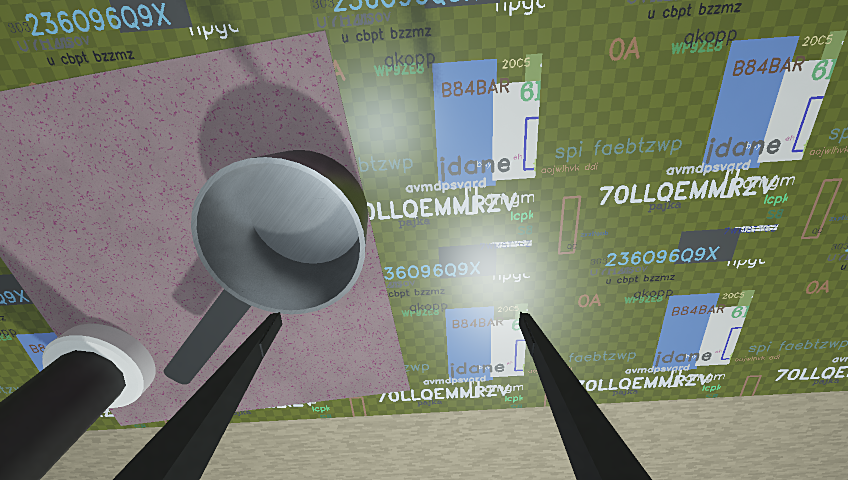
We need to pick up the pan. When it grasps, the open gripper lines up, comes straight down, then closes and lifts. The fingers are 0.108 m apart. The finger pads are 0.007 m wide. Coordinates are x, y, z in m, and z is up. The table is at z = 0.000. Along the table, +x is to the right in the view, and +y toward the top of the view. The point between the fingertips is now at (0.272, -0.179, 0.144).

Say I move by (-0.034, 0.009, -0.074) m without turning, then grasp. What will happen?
The fingers miss it, and close on air.

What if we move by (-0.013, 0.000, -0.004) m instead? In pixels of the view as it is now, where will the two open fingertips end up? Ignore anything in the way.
(255, 313) and (488, 313)

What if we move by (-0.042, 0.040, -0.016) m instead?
(187, 223) and (427, 223)

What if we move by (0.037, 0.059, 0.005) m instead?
(350, 196) and (637, 196)

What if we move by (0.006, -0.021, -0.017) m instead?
(310, 331) and (518, 331)

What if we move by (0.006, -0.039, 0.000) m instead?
(306, 383) and (522, 383)

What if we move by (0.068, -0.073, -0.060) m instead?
(428, 352) and (584, 352)

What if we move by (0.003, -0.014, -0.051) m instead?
(321, 285) and (500, 285)

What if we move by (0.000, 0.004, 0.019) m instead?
(263, 338) and (531, 338)
